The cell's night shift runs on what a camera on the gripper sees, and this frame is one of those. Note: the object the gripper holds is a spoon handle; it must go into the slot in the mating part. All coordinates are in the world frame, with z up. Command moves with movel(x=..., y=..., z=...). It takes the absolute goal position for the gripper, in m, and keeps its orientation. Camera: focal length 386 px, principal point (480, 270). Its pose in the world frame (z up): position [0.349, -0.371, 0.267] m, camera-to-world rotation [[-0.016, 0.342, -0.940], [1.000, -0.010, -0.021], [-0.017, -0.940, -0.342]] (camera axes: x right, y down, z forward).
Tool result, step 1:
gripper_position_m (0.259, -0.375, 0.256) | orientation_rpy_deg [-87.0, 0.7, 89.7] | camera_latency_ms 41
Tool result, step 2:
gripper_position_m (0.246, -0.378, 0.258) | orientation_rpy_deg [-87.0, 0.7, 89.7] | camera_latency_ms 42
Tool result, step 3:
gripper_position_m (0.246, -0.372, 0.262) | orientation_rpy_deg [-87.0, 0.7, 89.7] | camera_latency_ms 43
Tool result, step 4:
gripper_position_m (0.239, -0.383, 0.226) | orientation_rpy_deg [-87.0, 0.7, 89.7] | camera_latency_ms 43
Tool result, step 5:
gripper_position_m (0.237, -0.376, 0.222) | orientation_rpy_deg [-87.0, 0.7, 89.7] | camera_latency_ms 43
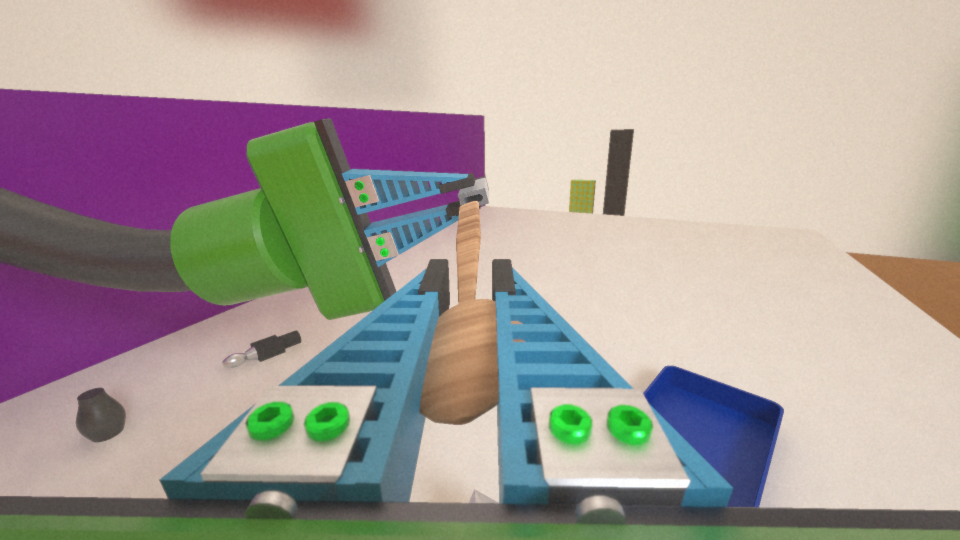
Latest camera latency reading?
43 ms

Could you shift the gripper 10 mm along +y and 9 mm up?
movel(x=0.237, y=-0.366, z=0.231)

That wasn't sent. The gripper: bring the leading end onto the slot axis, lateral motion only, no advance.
movel(x=0.237, y=-0.375, z=0.218)
